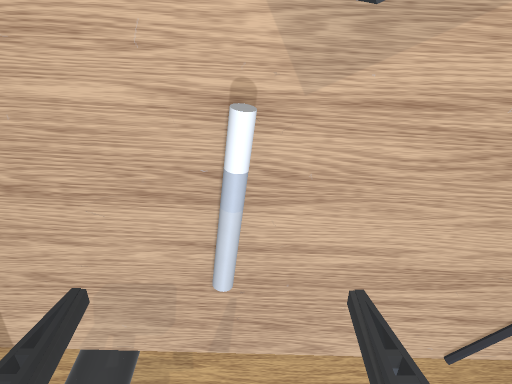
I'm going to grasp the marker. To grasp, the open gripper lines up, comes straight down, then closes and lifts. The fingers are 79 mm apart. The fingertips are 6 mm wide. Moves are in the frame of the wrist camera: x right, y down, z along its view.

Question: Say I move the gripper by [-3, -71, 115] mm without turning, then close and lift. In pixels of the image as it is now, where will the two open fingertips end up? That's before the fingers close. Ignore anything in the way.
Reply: [168, 127] and [297, 128]

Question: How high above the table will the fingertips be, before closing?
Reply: 5 mm

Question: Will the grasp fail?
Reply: No.

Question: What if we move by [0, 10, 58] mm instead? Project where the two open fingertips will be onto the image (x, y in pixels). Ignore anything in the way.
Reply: [145, 282] and [317, 283]

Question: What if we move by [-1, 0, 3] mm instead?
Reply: [89, 292] and [341, 293]
